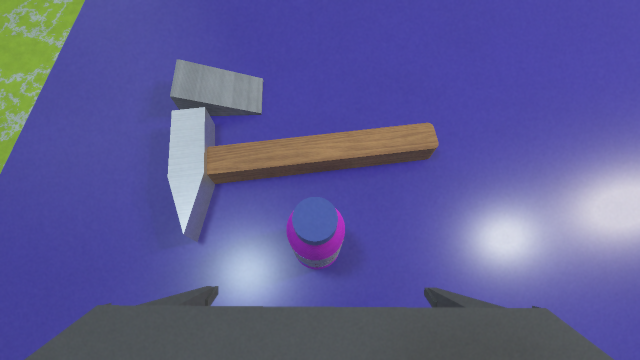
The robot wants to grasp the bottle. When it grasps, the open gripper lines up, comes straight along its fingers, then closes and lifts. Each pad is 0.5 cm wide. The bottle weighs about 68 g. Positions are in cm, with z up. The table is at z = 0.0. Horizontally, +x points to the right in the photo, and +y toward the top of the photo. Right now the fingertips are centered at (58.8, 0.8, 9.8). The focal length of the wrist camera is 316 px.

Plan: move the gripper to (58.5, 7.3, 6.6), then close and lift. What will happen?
It's held firmly, and lifts cleanly.

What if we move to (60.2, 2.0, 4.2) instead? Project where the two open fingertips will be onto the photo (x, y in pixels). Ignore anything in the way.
(263, 277) and (416, 278)

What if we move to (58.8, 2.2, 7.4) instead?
(233, 269) and (409, 270)

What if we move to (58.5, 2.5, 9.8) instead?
(217, 257) and (414, 258)

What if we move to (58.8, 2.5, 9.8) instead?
(222, 258) and (420, 259)
